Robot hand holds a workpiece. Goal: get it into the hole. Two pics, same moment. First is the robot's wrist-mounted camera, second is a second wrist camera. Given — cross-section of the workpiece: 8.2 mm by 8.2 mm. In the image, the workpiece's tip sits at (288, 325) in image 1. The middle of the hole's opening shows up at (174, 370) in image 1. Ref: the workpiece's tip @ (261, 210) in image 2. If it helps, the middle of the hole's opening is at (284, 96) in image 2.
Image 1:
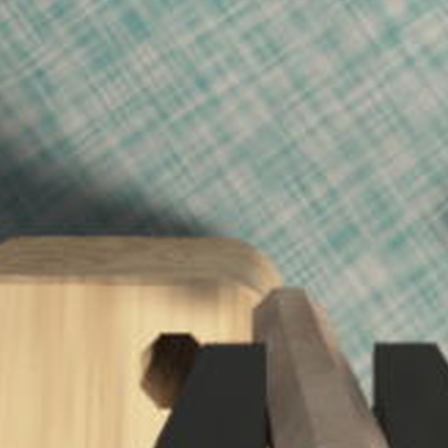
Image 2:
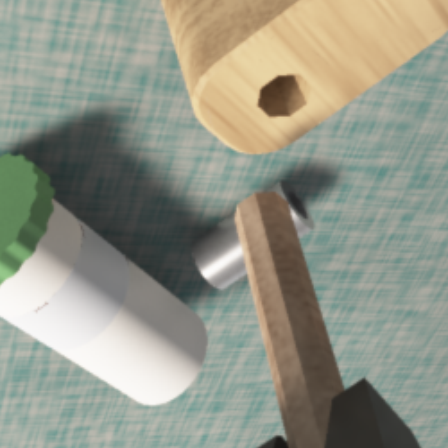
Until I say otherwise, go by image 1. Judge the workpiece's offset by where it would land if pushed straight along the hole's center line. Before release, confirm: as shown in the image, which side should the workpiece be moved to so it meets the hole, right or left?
Left
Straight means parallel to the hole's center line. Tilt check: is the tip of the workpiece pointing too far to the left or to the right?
left
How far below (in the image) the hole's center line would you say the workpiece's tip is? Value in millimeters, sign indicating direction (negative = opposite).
-6.9
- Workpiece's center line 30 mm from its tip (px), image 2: (306, 376)
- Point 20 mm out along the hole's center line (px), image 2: (321, 181)
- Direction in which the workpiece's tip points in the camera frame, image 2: [-0.23, -0.61, 0.76]
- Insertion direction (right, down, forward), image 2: [-0.28, -0.59, 0.75]
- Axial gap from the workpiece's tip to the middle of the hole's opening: 11.0 mm
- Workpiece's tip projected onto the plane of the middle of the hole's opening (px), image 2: (245, 163)
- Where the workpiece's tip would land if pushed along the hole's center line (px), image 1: (287, 309)
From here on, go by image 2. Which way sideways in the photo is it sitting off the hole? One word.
left
